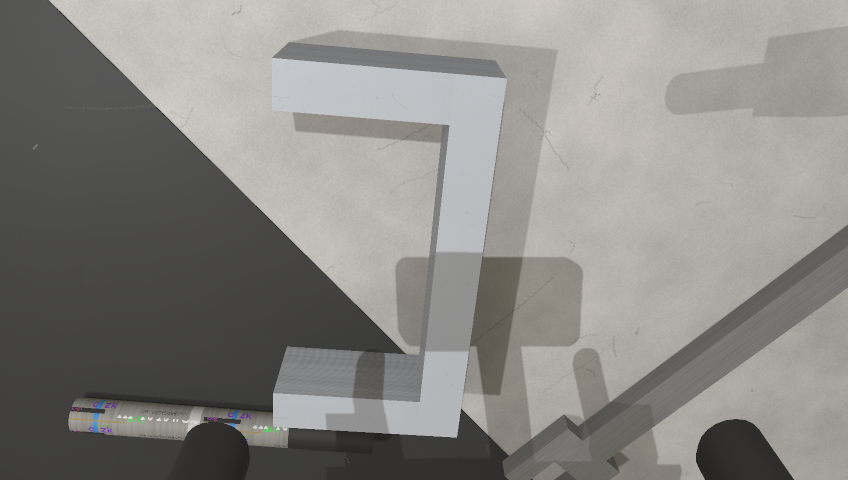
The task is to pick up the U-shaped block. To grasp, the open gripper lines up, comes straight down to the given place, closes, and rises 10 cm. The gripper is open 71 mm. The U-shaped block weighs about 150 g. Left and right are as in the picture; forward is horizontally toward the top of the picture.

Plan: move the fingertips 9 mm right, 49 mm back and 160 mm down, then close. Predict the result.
It's held firmly, and lifts cleanly.

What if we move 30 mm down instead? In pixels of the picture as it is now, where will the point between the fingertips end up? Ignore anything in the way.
(461, 340)
